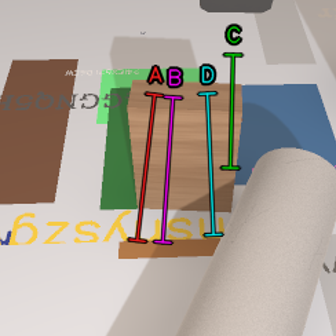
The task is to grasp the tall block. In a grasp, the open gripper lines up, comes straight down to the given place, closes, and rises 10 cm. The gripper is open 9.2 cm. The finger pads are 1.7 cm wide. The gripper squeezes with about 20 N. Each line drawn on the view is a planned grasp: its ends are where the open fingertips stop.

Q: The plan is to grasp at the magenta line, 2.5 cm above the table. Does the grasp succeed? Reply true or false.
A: true
